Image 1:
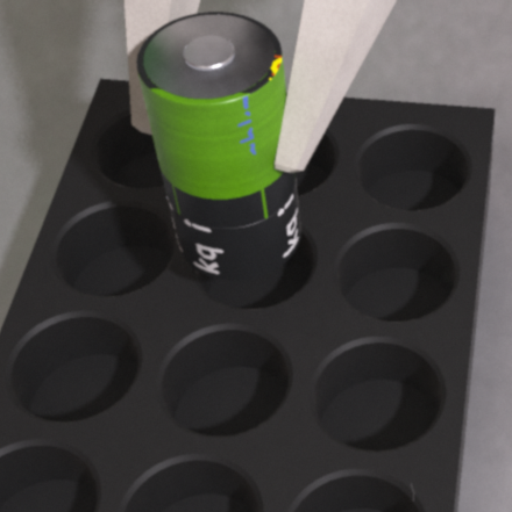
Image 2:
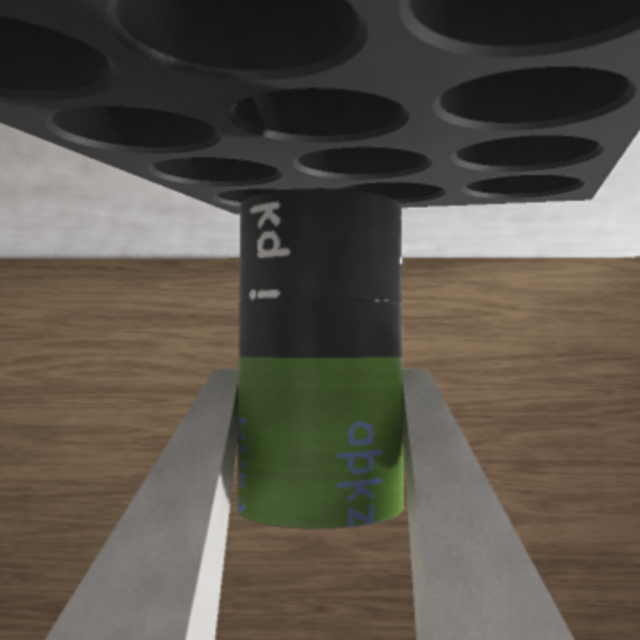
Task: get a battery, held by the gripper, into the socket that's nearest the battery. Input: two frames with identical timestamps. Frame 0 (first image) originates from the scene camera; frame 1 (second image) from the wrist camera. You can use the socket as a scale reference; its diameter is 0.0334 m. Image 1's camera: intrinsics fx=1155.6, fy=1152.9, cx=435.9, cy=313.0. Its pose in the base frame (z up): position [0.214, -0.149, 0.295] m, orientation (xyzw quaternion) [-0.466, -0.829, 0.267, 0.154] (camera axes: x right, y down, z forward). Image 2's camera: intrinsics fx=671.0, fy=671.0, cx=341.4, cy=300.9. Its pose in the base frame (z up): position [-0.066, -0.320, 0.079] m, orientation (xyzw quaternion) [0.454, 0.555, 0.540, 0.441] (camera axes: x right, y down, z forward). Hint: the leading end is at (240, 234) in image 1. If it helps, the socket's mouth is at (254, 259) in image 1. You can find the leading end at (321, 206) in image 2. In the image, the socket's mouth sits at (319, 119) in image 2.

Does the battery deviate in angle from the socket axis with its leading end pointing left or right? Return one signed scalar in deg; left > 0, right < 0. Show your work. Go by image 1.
Leading end at (240, 234)
50 mm back along its center line: (215, 92)
If it were straight, that would be at (211, 97)
The difference has a component of 4.8 px right
At about 4.3 px/mm, that's 4.8 / 4.3 = 1.1 mm
Its tail end leans asin(1.1 / 50) = 1° that way, so its leading end points left
So: +1

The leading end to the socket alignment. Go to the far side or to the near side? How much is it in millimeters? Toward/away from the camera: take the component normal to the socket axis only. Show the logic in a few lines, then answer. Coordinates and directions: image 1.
Image 1: leading end at (240, 234), socket at (254, 259)
Image 2: leading end at (321, 206), socket at (319, 119)
Let g be the gap along the axis, d the offset away from image 1's camera, and s the offset to the right in image 1
s ≈ -2.6 mm
In image 1 it looks 7.3 mm out along the axis: 0.63 g + 0.77 d = 7.3
In image 2 it looks 17.3 mm out along the axis: 0.96 g - 0.24 d - 0.17 s = 17.3
Solving: g = 16.5 mm, d = -4.1 mm
So: far side, 4.1 mm

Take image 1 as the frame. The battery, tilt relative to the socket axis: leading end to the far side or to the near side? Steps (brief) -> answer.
If it were straight, the battery would be seen about 41° from end-on
It's seen about 43° from end-on
Its tail end leans 43 - 41 = 2° to the far side, so its leading end points to the near side
So: near side
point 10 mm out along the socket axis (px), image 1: (250, 236)
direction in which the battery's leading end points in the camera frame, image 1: [-0.02, 0.62, 0.79]
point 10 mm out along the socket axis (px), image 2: (319, 168)
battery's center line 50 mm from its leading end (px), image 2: (320, 452)
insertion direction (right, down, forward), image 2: [0.00, -1.00, 0.03]
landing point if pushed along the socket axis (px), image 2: (321, 126)
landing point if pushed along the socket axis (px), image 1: (247, 272)
